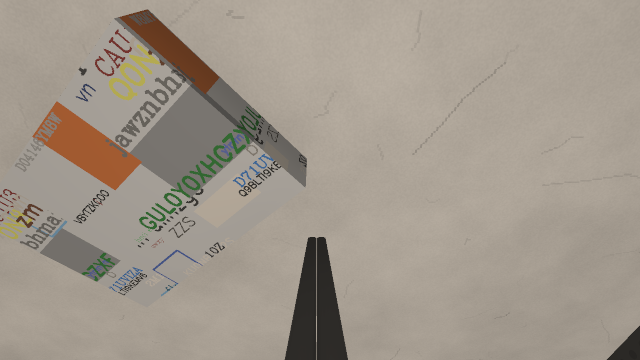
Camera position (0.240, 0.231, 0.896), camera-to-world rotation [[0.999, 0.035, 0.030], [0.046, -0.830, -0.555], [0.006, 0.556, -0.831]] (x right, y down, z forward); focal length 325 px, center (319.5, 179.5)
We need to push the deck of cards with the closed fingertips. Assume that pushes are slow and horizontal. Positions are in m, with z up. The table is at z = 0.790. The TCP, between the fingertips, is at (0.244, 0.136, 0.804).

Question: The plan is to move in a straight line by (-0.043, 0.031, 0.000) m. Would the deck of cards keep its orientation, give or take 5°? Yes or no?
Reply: No

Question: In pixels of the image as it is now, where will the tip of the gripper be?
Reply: (193, 181)

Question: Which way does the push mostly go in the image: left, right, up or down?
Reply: left

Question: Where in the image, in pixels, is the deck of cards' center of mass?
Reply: (147, 188)
